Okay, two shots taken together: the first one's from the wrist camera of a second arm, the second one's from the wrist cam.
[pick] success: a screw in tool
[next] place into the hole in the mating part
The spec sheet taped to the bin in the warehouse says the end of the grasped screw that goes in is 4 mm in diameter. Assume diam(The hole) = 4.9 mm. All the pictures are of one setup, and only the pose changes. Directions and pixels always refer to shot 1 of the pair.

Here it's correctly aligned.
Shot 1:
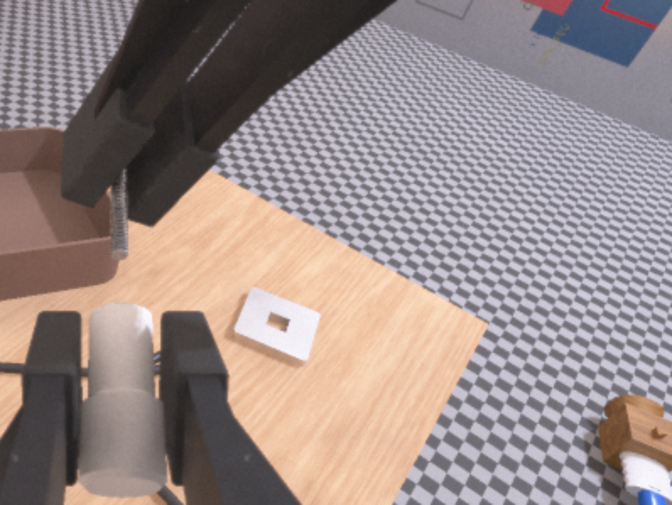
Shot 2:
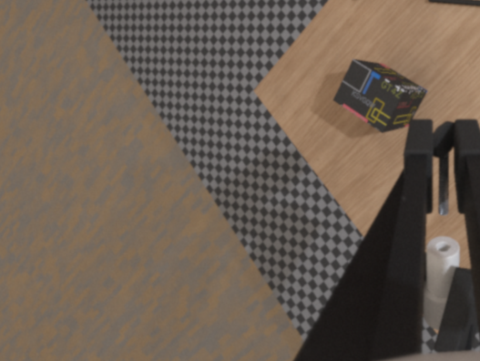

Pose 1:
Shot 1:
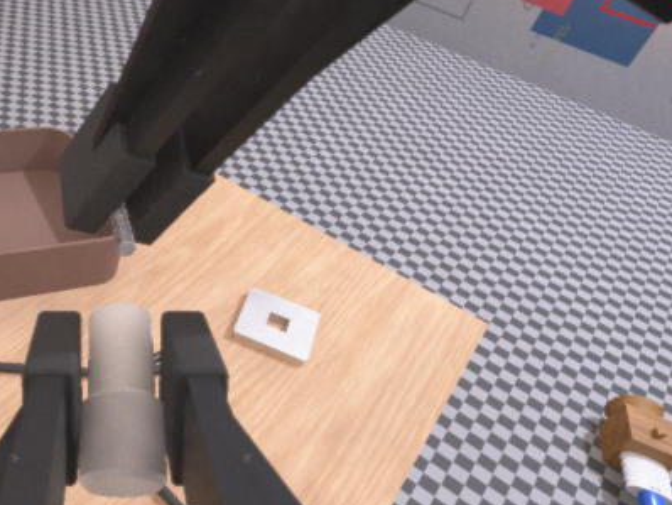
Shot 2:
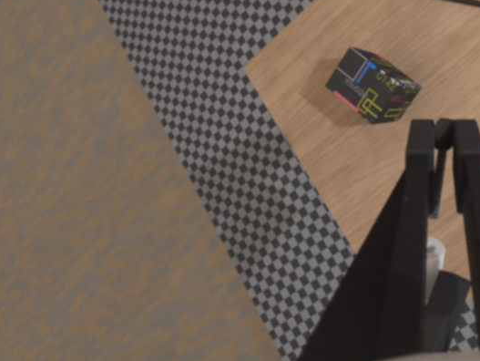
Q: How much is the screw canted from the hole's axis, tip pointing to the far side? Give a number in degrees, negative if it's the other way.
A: -17
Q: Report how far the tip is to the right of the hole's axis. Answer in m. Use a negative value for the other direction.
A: 0.0016
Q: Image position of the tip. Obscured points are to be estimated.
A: [127, 249]

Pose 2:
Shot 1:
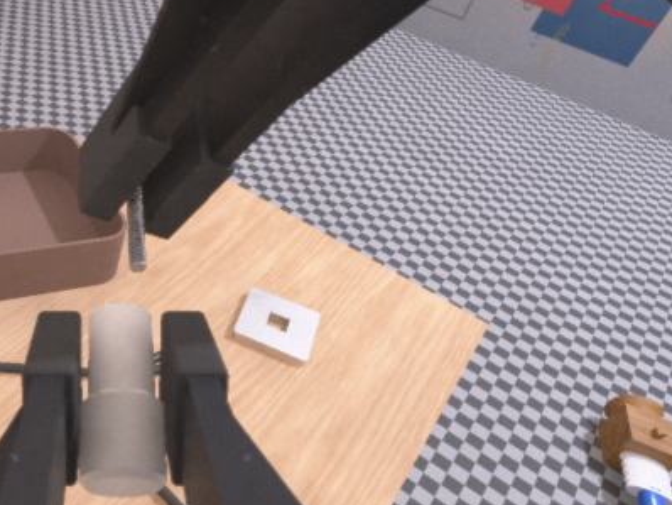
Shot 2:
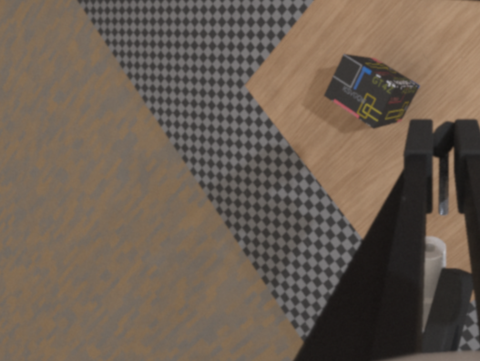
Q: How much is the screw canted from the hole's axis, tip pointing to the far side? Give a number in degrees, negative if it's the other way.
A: -1
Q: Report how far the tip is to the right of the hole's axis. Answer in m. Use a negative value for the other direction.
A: 0.0039
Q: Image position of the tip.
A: [137, 268]

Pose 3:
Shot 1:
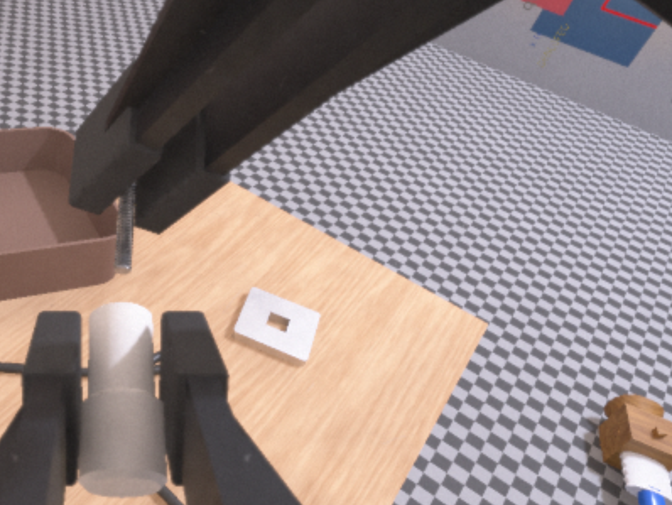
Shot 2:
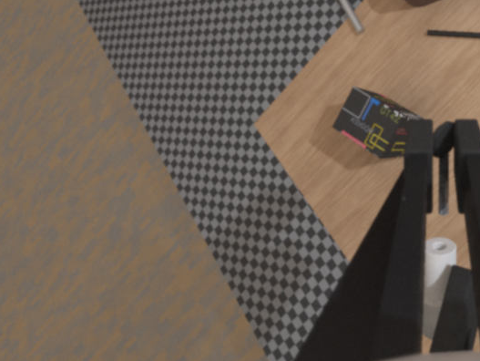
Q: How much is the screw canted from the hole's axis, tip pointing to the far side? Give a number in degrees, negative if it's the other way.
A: 7
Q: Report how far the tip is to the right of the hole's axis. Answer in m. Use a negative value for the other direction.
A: 0.0006
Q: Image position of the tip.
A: [122, 270]

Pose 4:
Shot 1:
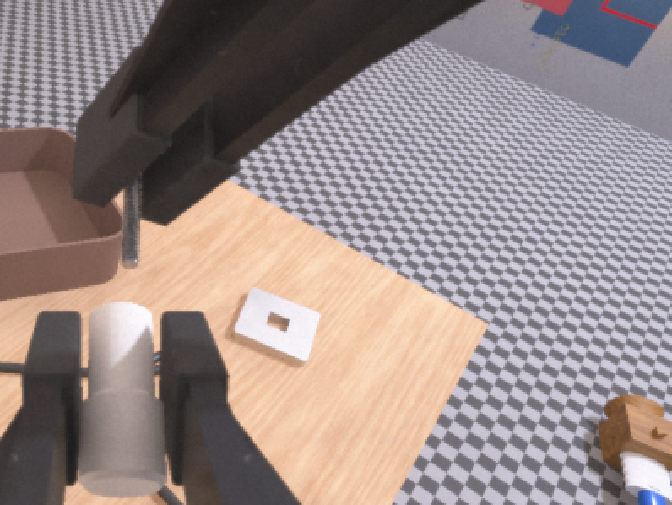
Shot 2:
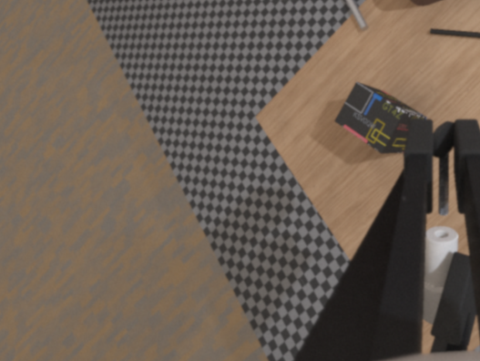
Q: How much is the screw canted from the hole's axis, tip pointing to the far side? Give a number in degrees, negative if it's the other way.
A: 8
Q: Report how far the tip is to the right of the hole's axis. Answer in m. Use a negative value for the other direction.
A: 0.0022
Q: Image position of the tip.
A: [129, 265]
